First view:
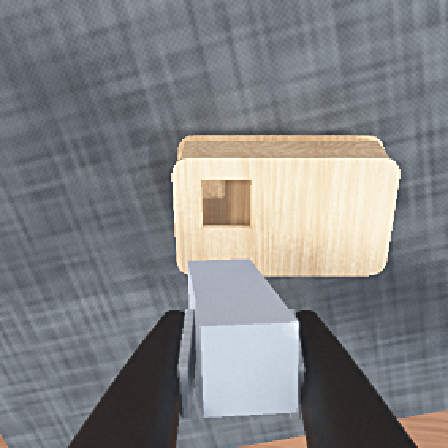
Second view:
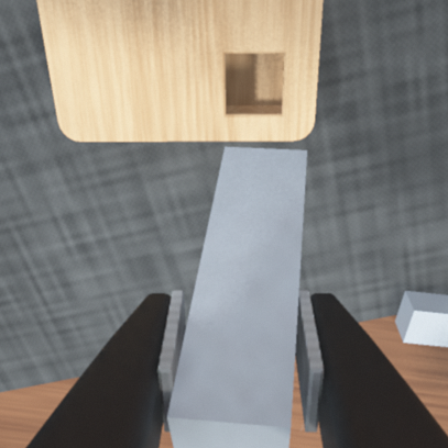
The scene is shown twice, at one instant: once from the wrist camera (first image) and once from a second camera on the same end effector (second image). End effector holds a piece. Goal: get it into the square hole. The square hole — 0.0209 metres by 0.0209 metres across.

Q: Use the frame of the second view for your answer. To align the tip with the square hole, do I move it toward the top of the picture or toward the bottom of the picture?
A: Up
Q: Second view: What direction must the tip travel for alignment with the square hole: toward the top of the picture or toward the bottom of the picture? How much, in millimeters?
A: Up, 5 mm
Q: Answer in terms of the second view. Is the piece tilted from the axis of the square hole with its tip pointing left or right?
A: Right
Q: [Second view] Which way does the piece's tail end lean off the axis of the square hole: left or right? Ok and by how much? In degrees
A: Left, 6°
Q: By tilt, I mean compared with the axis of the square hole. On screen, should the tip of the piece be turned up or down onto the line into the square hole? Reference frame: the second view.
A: down
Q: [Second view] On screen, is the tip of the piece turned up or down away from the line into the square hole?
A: up
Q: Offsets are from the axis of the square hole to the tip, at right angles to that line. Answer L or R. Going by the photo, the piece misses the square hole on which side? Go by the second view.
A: R
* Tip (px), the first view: [219, 290]
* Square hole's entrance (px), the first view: [225, 204]
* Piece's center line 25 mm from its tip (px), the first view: [227, 310]
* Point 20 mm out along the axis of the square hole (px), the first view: [225, 222]
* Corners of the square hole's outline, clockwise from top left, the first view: [200, 180], [250, 180], [249, 227], [202, 227]
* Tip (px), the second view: [265, 182]
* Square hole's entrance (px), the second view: [254, 85]
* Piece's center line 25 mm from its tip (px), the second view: [256, 252]
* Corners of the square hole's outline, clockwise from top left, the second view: [224, 53], [284, 53], [282, 115], [225, 115]
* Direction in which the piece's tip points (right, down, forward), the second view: [0.11, -0.77, 0.63]
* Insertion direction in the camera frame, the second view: [0.00, -0.57, 0.82]
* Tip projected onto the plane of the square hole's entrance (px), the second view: [256, 98]
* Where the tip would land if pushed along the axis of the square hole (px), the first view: [223, 193]
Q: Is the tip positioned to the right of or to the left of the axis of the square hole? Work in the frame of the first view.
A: Left
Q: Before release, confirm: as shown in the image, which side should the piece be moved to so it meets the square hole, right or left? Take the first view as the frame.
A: Right
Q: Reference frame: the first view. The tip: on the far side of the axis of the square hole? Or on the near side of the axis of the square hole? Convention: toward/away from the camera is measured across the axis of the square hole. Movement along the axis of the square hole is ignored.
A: Near side
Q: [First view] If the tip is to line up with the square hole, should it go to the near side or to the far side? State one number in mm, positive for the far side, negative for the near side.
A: 5
